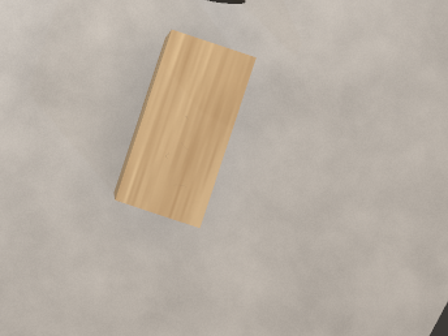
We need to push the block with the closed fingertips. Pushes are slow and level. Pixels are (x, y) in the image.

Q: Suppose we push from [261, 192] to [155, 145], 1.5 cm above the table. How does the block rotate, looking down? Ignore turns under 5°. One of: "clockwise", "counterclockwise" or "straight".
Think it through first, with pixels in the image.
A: In the image, it goes mostly left.
The center of mass is at [181, 128].
The push's line passes below the center of mass.
Pushing left, below the center of mass, turns it clockwise.
Answer: clockwise
